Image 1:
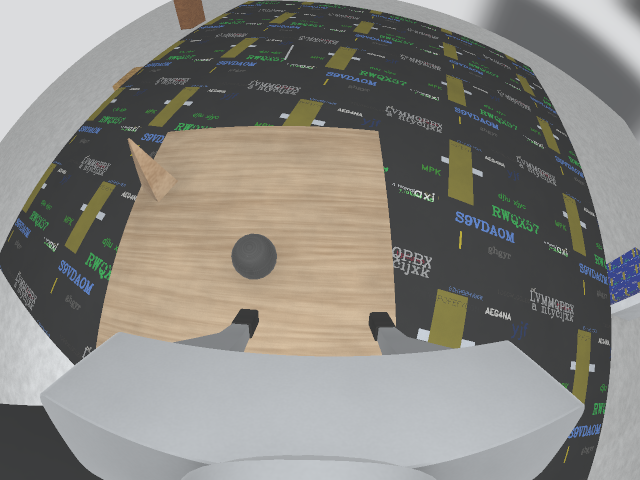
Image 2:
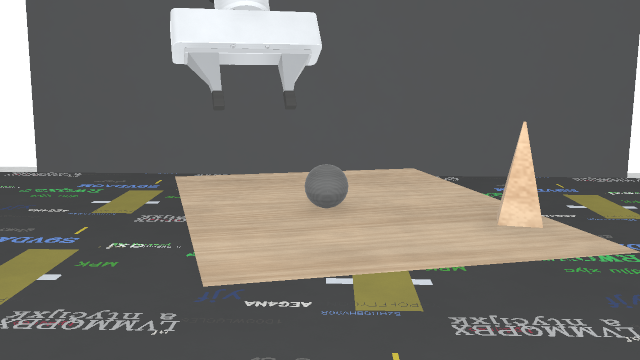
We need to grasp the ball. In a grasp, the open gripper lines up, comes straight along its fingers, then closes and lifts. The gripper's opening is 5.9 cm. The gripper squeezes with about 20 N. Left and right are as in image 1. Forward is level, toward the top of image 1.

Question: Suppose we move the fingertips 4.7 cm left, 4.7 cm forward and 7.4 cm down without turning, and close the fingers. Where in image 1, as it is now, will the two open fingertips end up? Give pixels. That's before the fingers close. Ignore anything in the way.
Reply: [226, 274] and [293, 277]

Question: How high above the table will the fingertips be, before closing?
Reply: 1.3 cm

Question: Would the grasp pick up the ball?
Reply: No.

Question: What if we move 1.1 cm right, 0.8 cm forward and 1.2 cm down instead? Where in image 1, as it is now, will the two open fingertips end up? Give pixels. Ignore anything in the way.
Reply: [281, 306] and [381, 307]

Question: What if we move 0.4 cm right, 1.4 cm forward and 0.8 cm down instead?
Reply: [270, 295] and [372, 297]
